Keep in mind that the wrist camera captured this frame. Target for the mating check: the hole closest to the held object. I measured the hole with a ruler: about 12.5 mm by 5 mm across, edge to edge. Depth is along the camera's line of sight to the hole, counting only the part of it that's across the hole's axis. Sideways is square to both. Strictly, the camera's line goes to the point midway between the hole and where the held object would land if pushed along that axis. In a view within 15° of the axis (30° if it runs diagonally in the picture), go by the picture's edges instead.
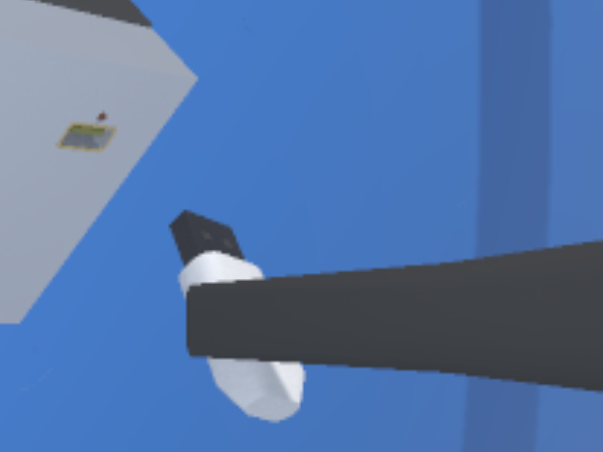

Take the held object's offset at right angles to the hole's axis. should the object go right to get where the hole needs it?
no
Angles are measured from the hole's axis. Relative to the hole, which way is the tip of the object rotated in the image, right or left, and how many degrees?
Right, 13.2 degrees
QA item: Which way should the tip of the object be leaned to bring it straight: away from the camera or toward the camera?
The tip should be leaned 14.2° toward the camera.
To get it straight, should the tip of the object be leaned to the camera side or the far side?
Lean it 14.2° to the camera side.
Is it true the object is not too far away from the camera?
Yes
